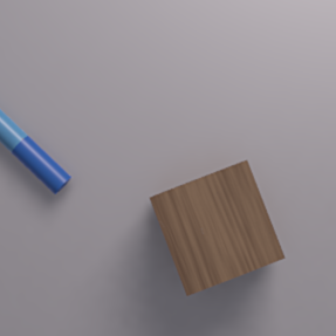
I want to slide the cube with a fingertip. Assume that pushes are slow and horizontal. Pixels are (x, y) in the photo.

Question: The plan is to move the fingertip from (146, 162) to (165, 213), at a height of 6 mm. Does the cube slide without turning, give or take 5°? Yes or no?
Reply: No
